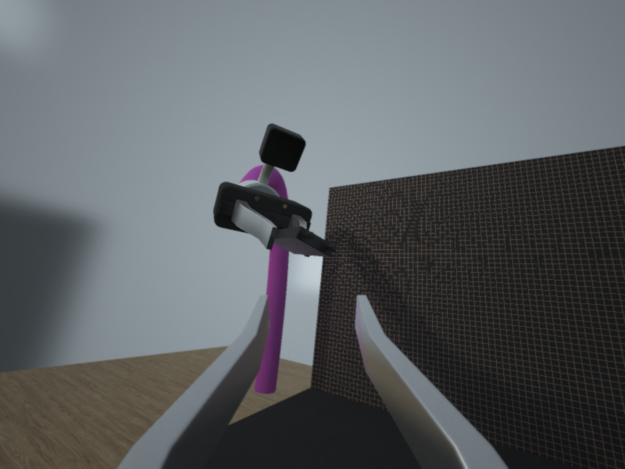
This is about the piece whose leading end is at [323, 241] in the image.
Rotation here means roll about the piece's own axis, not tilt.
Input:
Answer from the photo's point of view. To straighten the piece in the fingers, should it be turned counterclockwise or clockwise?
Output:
Counterclockwise

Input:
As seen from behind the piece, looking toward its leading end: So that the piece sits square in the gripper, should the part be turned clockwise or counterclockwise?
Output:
Clockwise

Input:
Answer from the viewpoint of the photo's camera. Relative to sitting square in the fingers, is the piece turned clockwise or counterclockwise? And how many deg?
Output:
Clockwise, 16°
